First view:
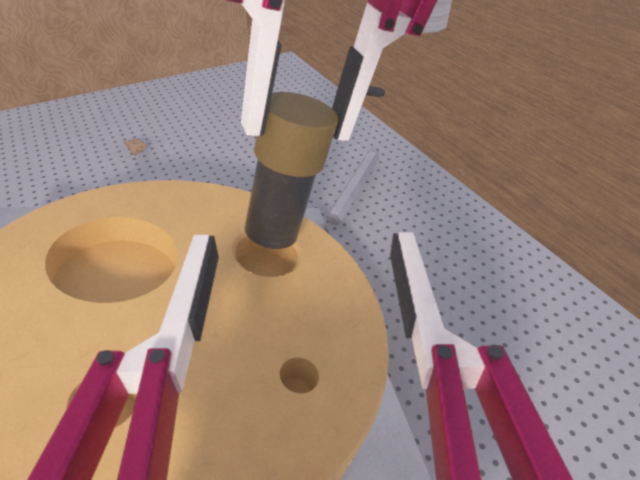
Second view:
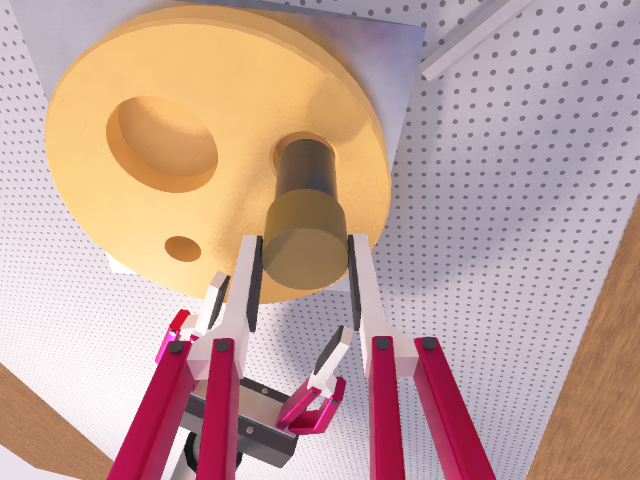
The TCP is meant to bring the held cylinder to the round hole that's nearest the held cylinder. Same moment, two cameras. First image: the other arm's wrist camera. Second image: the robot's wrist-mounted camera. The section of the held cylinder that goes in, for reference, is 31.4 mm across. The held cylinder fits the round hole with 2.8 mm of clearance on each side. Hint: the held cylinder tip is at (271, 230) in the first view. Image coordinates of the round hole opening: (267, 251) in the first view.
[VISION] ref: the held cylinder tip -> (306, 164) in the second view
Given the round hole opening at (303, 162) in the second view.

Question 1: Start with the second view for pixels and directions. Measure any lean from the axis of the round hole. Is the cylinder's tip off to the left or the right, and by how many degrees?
The left, 3°
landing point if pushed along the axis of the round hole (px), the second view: (307, 153)
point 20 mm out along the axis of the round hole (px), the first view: (272, 225)
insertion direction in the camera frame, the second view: [0.03, -0.68, 0.73]
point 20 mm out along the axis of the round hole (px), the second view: (301, 181)
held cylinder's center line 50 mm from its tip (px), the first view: (289, 156)
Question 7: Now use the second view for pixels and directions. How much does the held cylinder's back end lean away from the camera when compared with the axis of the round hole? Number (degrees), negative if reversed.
-1
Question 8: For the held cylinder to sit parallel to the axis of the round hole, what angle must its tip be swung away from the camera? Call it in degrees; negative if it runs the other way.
-1
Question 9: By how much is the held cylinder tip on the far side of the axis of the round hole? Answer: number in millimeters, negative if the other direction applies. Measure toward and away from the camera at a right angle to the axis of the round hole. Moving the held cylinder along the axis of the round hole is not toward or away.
-5.7
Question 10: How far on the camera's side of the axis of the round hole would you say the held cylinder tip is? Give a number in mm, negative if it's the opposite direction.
5.7
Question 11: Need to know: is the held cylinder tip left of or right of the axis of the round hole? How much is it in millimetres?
right, 1.8 mm
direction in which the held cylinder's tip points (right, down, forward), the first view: [-0.25, 0.75, 0.61]
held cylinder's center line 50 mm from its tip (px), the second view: (305, 221)
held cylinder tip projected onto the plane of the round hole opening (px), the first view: (268, 244)
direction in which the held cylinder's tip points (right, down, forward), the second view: [-0.02, -0.67, 0.74]
